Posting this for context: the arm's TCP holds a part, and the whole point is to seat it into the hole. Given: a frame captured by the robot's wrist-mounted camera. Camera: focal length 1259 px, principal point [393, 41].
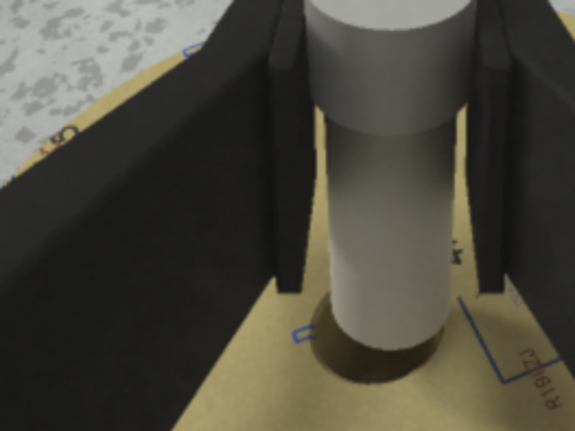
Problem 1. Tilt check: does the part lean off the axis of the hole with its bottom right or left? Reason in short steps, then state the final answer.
Bottom at [391, 307]
30 mm back along its center line: [390, 106]
If it were straight, that would be at [350, 132]
The difference has a component of 45.4 px right
At about 10.02 px/mm, that's 45.4 / 10.02 = 4.5 mm
Its top leans asin(4.5 / 30) = 9° that way, so its bottom points left
So: Left
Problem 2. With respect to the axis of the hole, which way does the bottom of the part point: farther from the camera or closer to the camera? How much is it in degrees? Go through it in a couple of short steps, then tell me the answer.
If it were straight, the part would be seen about 36° from end-on
It's seen about 42° from end-on
Its top leans 42 - 36 = 6° farther from the camera, so its bottom points closer to the camera
So: 6 degrees closer
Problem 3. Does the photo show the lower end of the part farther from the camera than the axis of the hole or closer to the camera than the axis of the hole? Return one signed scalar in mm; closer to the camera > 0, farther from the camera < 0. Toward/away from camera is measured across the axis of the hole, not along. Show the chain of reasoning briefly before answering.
Bottom at [391, 307], hole at [376, 325]
Gap along the axis ≈ 4.6 mm
Pushed straight in, it lands at [396, 330]
Its miss has a component of 9.6 px closer to the camera
Scale that way ≈ 7.14 px/mm
Offset = 9.6 / 7.14 = 1.3 mm
So: 1.3
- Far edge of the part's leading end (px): [380, 269]
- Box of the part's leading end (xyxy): [338, 268, 444, 349]
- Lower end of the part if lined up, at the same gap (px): [370, 303]
